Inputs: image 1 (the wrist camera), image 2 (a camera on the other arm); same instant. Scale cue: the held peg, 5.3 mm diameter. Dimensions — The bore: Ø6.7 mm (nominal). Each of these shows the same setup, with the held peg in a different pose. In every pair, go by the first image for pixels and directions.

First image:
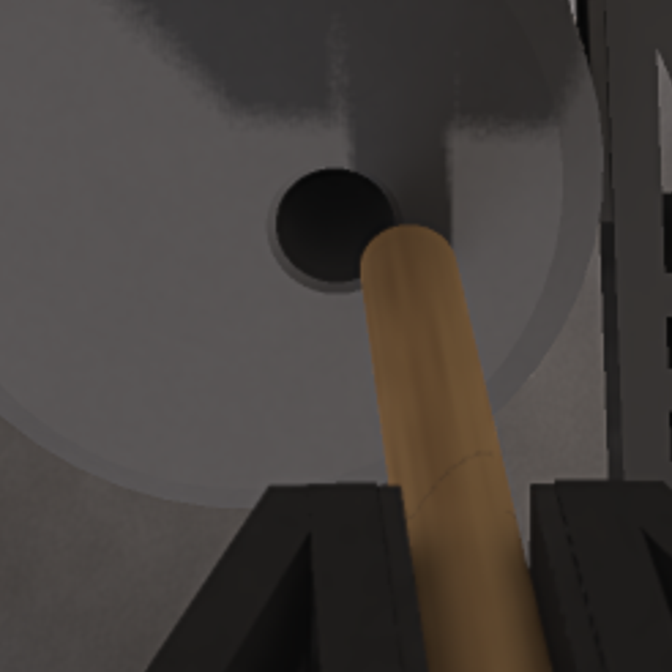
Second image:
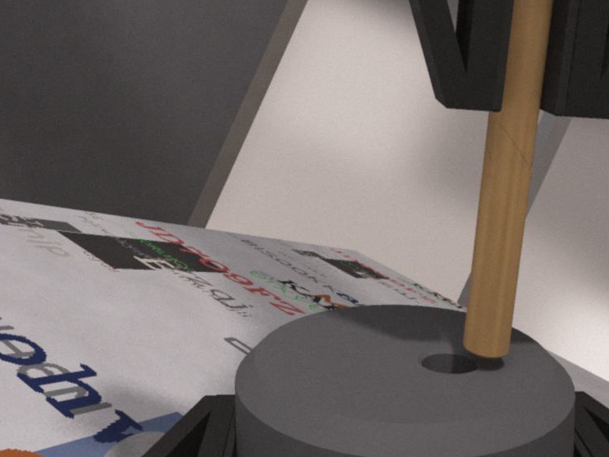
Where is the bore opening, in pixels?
x=334, y=228

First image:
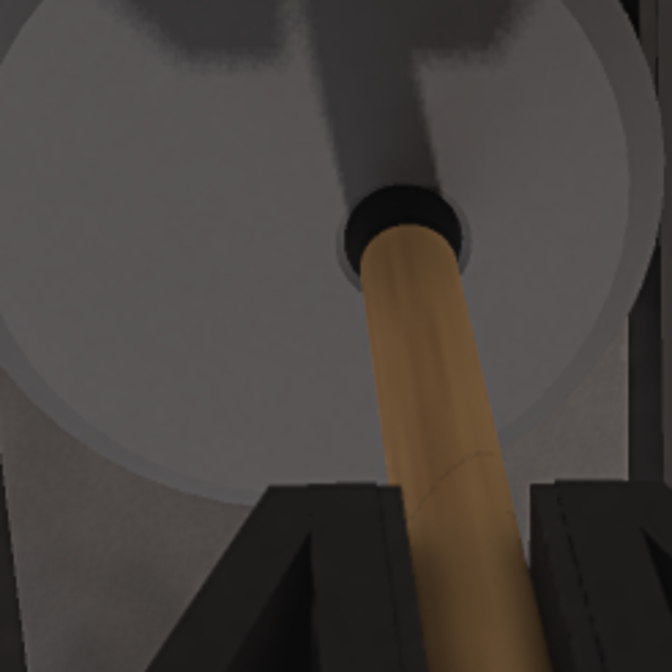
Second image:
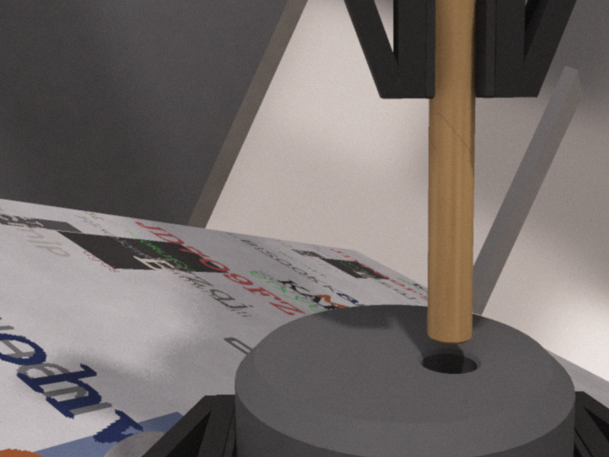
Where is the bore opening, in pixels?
x=403, y=243

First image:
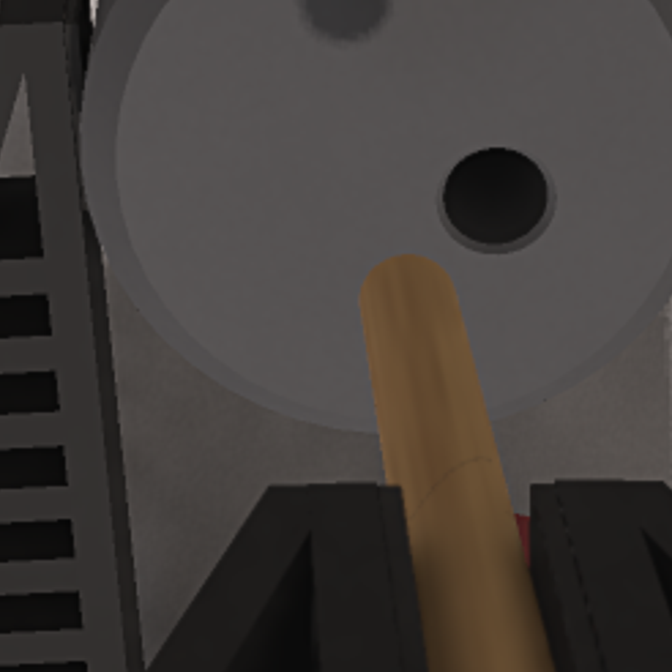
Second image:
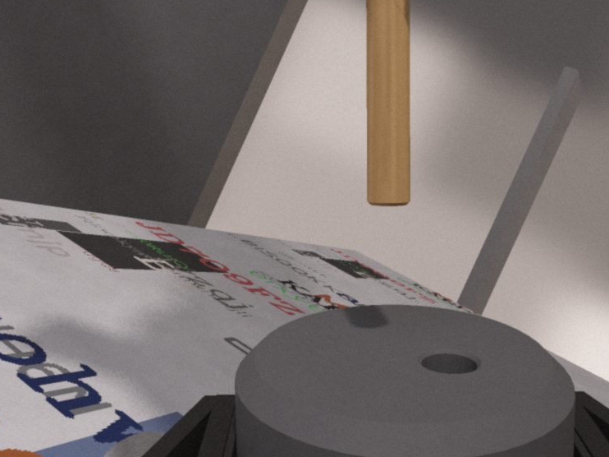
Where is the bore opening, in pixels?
x=496, y=199

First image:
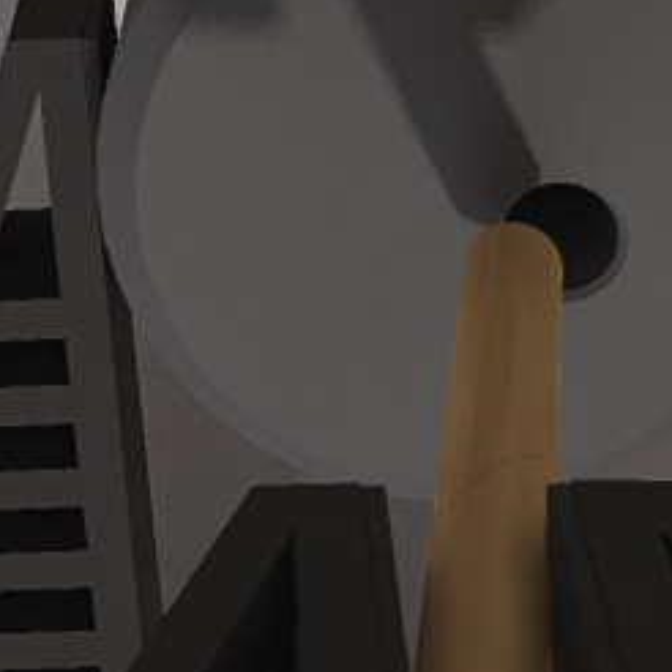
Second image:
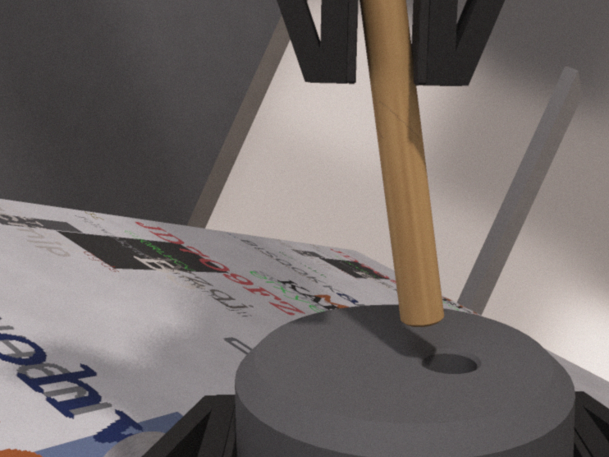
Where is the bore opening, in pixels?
x=561, y=241
